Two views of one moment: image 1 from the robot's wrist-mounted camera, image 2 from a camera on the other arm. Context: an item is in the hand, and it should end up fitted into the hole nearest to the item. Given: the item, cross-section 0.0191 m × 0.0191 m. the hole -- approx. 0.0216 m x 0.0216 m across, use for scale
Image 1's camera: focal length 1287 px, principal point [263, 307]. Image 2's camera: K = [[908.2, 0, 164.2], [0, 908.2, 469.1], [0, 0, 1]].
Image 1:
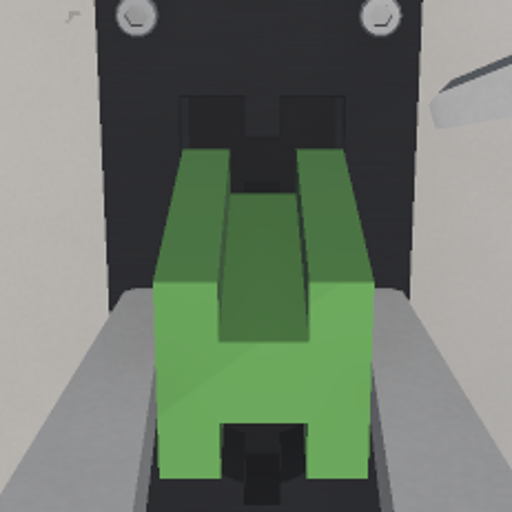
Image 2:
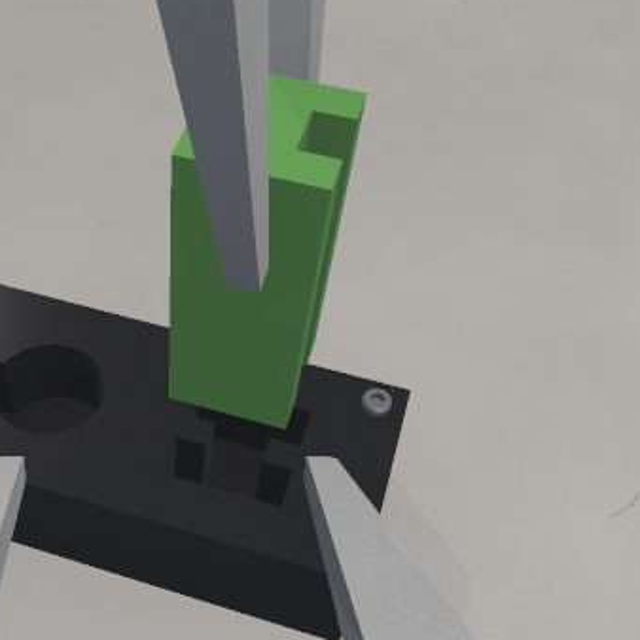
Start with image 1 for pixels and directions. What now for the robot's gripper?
It's lined up and straight, so guide it straight in.
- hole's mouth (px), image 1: [262, 177]
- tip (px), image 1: [263, 225]
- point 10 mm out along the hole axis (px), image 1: [262, 198]
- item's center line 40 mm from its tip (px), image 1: [263, 358]
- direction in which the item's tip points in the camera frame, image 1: [0.00, -0.37, 0.93]
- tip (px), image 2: [243, 368]
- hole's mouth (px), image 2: [237, 440]
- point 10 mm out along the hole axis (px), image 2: [241, 406]
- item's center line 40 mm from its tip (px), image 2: [267, 162]
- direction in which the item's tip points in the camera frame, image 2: [0.00, 0.55, 0.83]
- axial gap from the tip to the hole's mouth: 19.9 mm
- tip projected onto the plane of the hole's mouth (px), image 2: [234, 440]
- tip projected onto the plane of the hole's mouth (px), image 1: [263, 180]
